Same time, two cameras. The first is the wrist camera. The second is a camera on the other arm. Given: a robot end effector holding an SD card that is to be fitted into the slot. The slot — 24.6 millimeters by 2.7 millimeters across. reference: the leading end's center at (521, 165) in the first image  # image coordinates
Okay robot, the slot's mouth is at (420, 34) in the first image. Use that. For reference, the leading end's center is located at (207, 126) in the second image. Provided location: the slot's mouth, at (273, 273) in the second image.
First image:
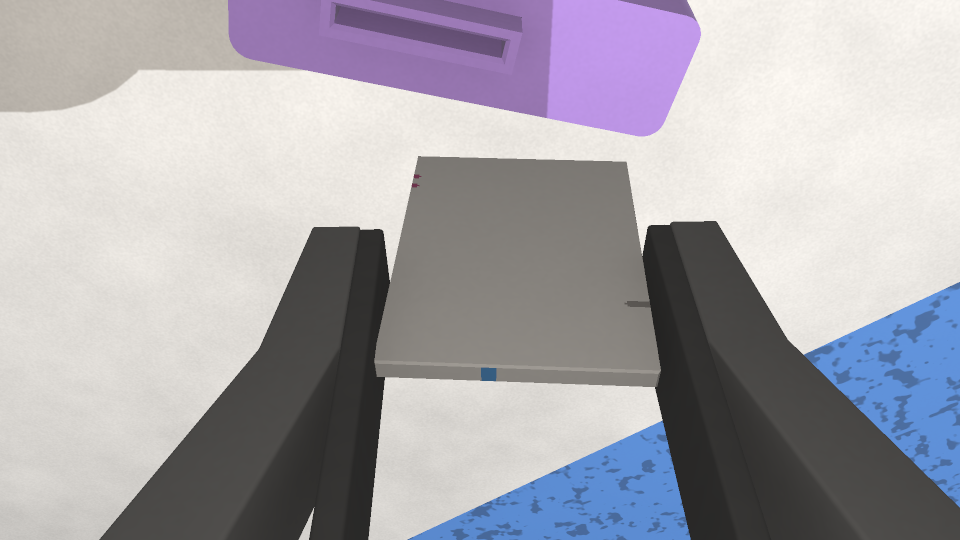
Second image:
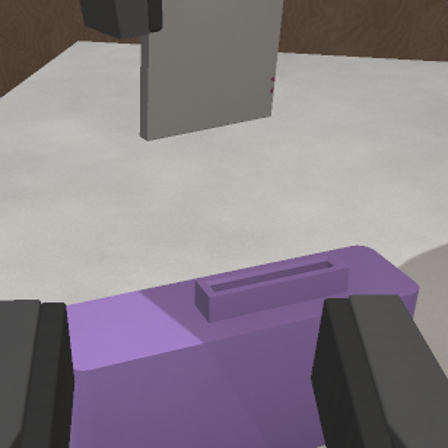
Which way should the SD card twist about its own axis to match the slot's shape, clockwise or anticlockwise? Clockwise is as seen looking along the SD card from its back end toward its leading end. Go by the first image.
Clockwise

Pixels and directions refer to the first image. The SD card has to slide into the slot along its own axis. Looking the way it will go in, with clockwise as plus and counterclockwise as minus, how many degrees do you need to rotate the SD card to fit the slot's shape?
+12°

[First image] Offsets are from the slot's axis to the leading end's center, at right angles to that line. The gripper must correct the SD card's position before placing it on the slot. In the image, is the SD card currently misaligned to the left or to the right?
To the right

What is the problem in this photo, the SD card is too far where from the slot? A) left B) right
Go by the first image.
B

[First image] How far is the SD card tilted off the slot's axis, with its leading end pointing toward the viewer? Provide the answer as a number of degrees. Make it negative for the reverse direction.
-1

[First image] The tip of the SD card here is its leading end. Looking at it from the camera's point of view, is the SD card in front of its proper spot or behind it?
behind

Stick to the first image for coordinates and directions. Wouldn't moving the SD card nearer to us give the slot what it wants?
Yes
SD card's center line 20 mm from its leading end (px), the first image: (518, 280)
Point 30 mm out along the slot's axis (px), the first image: (401, 147)
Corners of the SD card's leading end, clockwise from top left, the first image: (418, 155), (626, 160), (624, 176), (419, 170)
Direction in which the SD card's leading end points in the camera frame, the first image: [0.05, -0.66, 0.75]
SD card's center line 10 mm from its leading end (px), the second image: (211, 61)
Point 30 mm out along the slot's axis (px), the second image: (285, 113)
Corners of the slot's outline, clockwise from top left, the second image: (209, 282), (327, 257), (335, 264), (215, 290)
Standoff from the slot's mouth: 30.0 mm
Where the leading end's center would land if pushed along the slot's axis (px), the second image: (205, 290)
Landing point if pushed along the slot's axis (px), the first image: (516, 49)

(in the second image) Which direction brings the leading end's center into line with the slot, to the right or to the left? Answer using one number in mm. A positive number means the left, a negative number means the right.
-12.2

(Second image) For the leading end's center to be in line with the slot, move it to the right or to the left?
Right
